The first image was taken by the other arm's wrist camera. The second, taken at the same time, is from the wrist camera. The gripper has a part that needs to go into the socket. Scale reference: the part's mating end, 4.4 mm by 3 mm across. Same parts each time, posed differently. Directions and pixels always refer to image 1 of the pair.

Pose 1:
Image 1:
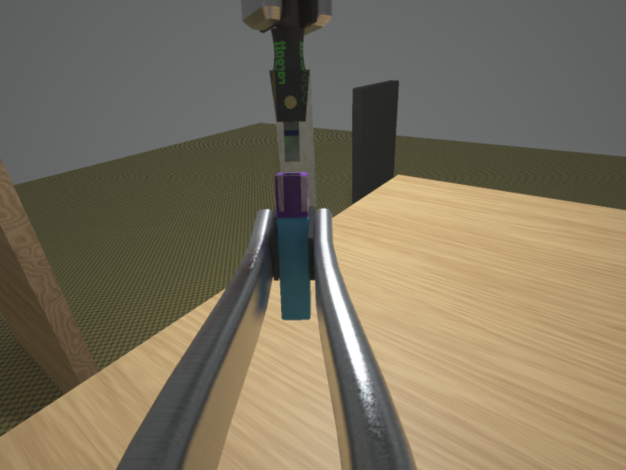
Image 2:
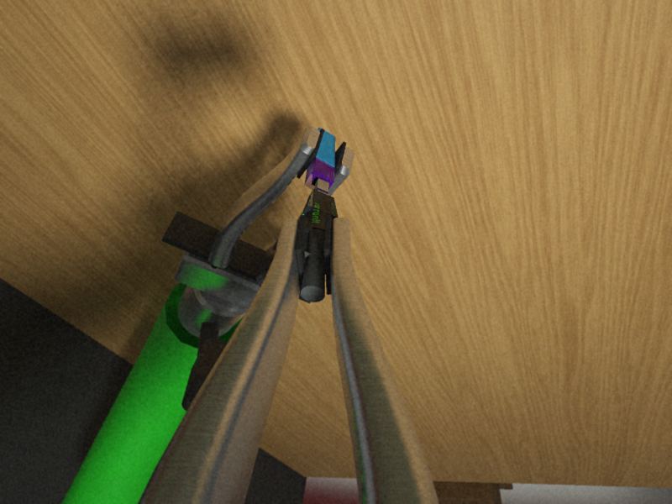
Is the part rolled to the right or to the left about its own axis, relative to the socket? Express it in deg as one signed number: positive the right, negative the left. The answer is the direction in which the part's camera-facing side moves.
5
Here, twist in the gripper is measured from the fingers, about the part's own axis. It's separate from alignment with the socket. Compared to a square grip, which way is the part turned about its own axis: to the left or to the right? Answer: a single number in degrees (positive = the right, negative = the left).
-28
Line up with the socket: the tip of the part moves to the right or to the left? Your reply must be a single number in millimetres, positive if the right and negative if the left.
-0.3
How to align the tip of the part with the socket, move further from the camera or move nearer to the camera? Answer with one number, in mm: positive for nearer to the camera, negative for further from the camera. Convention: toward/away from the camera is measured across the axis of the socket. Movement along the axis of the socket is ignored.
2.2

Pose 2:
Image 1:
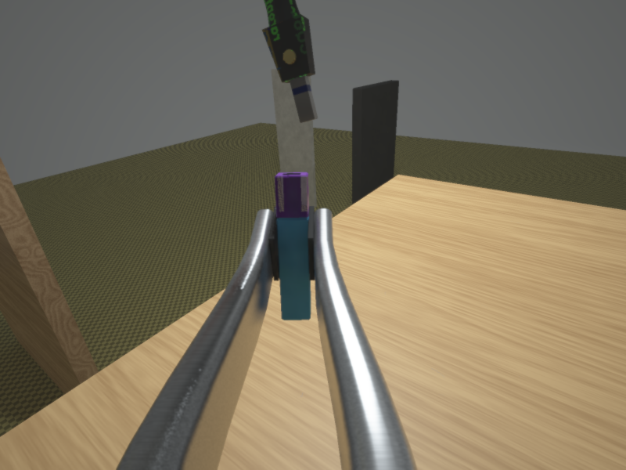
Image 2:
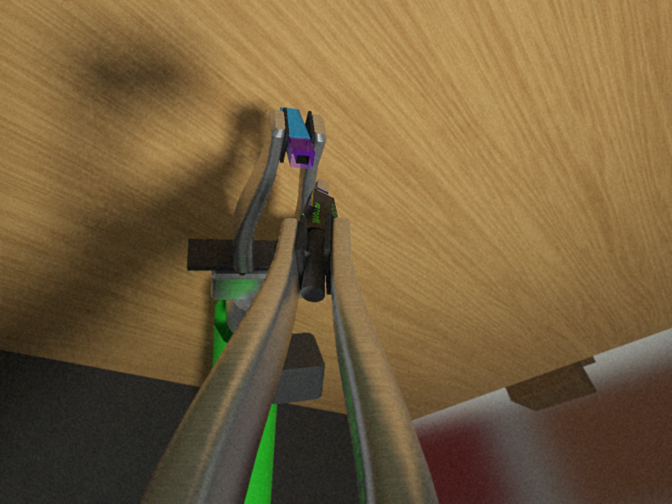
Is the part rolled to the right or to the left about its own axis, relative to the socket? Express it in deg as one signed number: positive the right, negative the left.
-17
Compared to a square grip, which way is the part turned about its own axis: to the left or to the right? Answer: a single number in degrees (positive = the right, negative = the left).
-30
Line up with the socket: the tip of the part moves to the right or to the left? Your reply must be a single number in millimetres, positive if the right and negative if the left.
-5.4
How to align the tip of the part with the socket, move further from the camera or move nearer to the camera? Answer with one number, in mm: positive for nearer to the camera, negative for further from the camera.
-2.2

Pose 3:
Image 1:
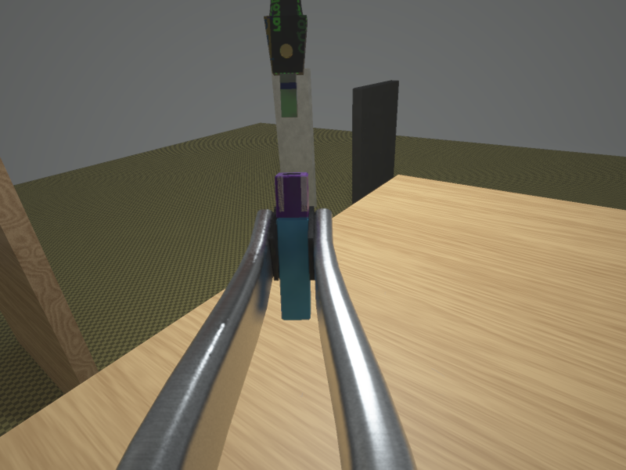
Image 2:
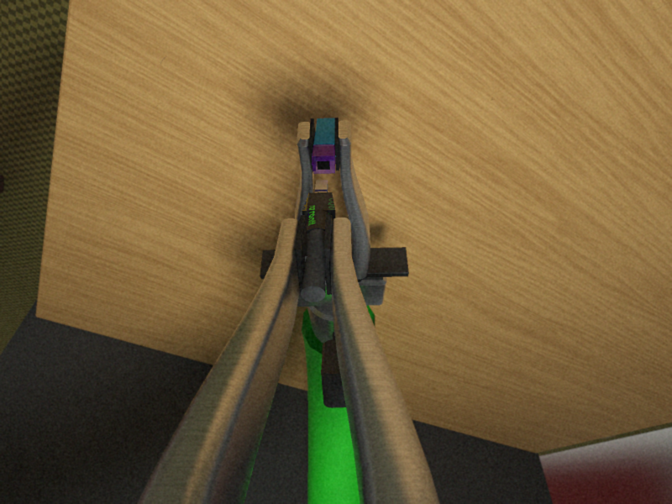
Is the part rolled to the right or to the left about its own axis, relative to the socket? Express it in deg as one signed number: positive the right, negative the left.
0
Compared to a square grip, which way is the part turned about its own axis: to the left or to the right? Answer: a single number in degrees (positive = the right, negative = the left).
0
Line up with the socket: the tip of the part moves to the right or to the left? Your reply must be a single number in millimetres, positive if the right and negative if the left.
0.0
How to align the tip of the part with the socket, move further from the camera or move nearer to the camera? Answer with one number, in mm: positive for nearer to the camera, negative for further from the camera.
0.0

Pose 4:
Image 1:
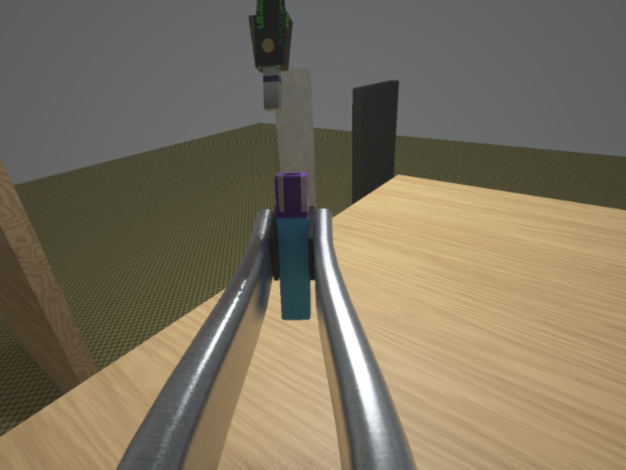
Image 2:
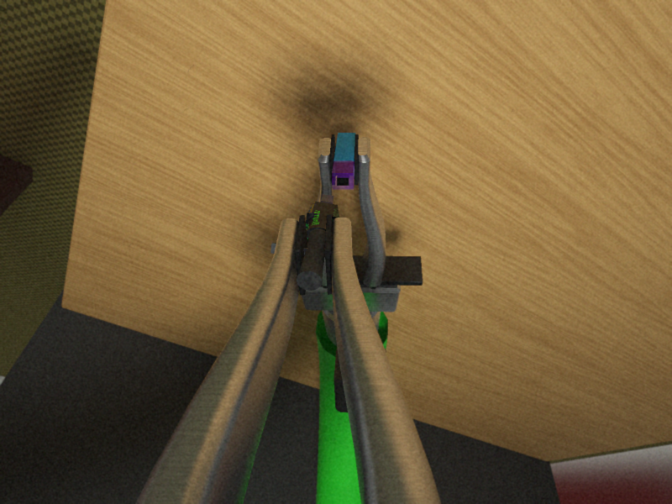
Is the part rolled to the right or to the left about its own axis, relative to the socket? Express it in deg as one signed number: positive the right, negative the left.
-10
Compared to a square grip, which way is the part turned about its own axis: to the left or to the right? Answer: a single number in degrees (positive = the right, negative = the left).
-10
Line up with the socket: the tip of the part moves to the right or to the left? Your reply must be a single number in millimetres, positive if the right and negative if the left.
4.8
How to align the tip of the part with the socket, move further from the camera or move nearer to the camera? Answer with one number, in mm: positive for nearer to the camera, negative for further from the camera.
2.9
